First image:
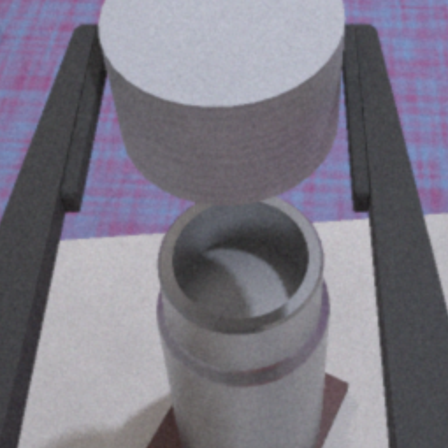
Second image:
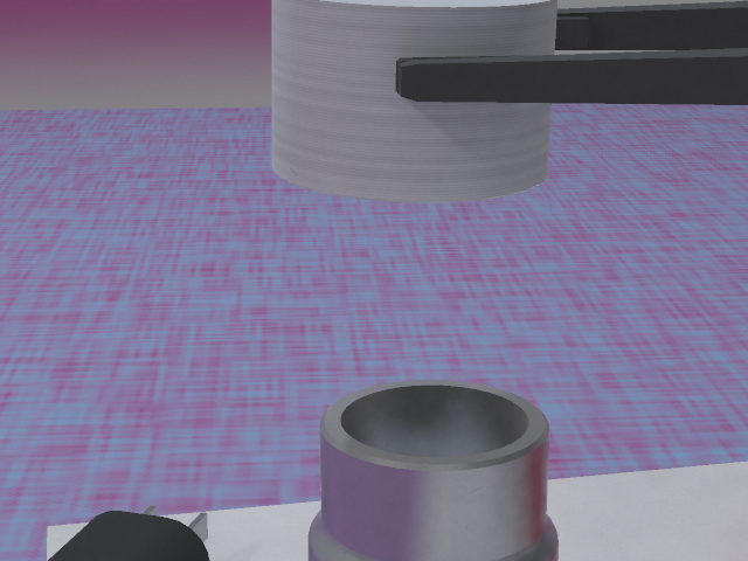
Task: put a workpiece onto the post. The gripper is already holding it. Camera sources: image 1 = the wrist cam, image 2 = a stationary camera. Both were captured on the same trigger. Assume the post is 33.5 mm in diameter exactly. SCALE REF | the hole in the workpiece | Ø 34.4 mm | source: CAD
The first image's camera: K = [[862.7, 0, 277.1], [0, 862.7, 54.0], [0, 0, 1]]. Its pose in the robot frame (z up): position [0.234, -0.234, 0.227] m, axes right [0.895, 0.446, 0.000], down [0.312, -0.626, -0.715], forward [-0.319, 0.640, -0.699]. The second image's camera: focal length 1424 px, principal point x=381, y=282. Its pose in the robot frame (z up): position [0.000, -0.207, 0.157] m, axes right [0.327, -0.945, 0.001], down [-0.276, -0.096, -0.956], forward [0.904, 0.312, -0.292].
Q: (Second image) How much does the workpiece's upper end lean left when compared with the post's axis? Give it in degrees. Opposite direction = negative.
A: -1
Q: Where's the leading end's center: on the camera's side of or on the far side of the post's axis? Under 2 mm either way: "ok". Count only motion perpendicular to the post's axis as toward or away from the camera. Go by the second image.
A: ok
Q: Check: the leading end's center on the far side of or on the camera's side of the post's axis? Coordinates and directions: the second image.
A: Camera's side
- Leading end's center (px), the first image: x=230, y=116
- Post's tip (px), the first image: x=240, y=255
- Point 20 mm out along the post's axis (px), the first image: x=237, y=195
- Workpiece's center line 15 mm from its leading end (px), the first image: x=225, y=55
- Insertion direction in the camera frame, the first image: [0.00, 0.72, 0.70]
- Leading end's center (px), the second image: x=409, y=169
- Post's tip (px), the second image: x=434, y=419
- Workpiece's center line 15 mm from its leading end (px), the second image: x=412, y=60
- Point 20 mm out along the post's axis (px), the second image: x=436, y=288
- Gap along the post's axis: 37.5 mm
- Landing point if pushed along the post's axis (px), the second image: x=407, y=422
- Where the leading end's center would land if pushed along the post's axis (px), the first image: x=237, y=238
